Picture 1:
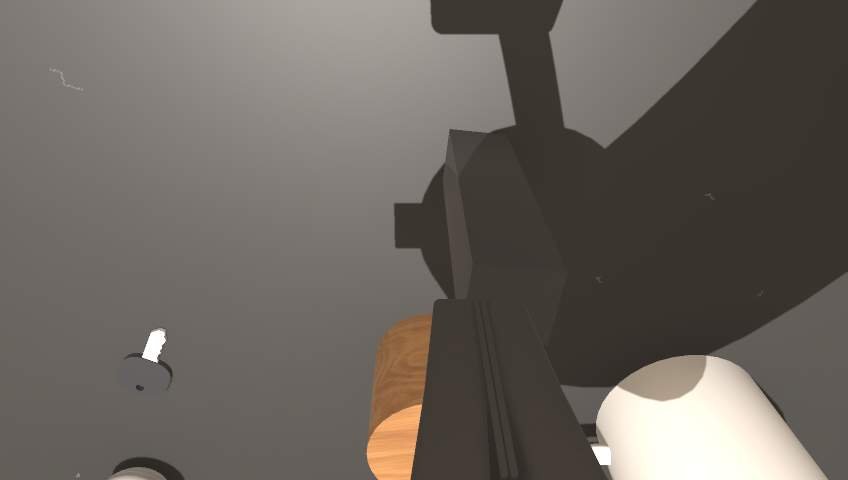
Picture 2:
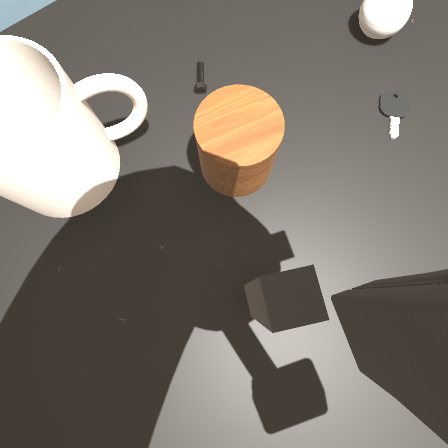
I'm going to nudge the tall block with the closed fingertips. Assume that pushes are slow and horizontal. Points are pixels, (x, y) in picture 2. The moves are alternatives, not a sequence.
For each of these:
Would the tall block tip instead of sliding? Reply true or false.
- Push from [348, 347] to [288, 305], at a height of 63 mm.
true
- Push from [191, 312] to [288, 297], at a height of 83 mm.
true
